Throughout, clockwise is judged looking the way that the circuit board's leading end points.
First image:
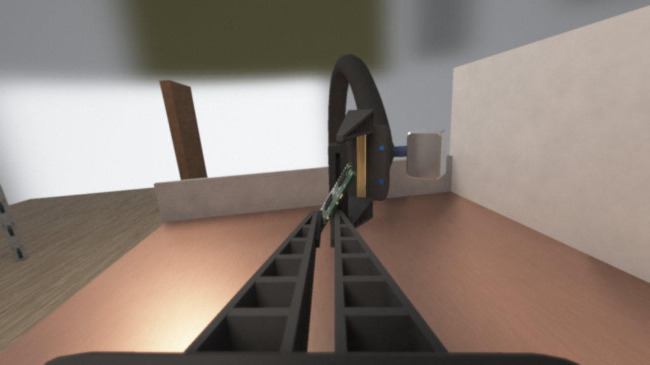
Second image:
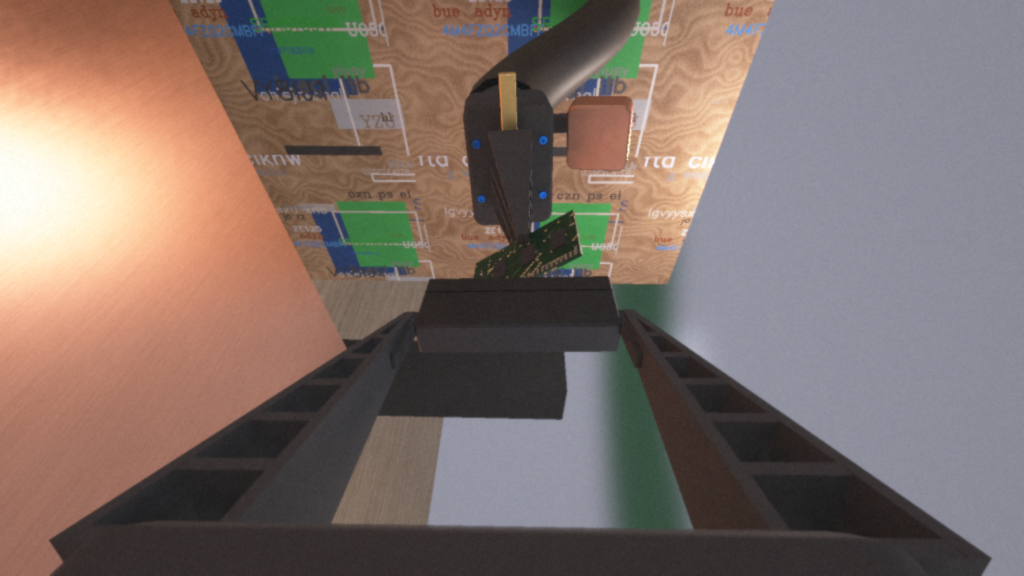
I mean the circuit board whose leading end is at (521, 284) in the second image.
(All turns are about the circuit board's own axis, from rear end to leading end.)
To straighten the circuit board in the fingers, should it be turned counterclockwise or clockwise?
Counterclockwise

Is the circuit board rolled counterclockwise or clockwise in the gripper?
Clockwise
